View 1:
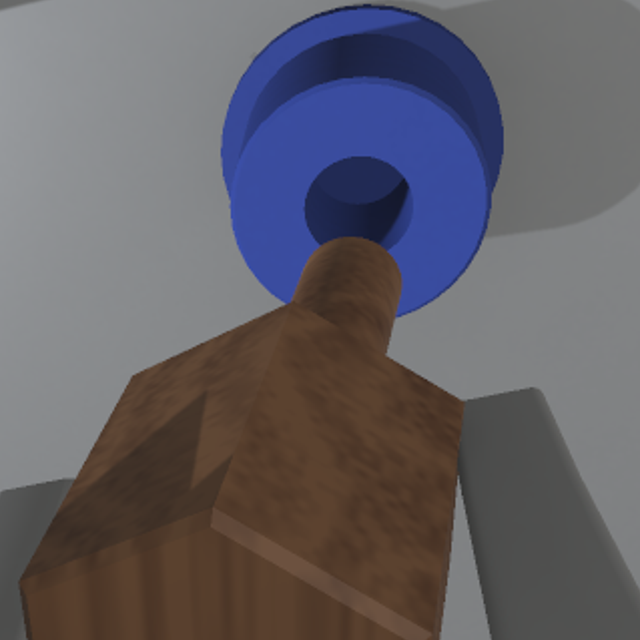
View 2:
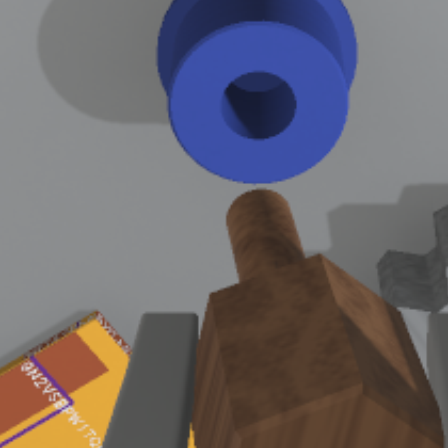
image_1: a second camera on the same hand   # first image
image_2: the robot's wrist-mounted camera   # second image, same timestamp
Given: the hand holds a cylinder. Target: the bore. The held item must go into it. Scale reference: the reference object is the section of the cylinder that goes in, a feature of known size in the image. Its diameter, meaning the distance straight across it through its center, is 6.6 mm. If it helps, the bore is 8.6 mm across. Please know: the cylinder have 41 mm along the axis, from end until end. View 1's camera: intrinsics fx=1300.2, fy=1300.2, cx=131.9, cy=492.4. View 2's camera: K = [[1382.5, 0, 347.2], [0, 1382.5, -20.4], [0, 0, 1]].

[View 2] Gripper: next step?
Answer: Tilt the cylinder's back end 7° to the left, pivoting on its tip. Move the cylinder 3 mm nearer to the camera. Then push it straight in.

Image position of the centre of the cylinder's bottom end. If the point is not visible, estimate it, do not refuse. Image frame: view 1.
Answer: (353, 277)

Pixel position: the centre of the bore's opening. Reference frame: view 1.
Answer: (358, 208)

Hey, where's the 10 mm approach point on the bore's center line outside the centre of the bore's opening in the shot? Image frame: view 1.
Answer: (357, 257)

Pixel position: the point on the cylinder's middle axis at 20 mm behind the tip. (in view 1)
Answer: (303, 435)

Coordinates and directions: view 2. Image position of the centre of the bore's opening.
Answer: (258, 105)

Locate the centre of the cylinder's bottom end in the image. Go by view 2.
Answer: (257, 213)

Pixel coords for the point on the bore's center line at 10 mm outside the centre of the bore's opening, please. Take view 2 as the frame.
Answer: (259, 147)

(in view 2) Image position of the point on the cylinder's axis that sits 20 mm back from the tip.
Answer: (288, 328)

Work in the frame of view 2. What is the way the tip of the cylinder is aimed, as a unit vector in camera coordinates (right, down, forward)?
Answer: [-0.20, -0.35, 0.92]

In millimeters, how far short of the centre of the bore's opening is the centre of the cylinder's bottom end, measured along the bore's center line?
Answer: 19 mm

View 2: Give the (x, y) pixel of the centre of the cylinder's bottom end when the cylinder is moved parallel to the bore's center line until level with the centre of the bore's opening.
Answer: (256, 125)

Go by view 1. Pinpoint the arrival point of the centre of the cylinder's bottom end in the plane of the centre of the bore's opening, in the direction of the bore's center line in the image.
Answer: (356, 178)

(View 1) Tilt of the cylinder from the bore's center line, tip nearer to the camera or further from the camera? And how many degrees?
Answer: Nearer, 2°
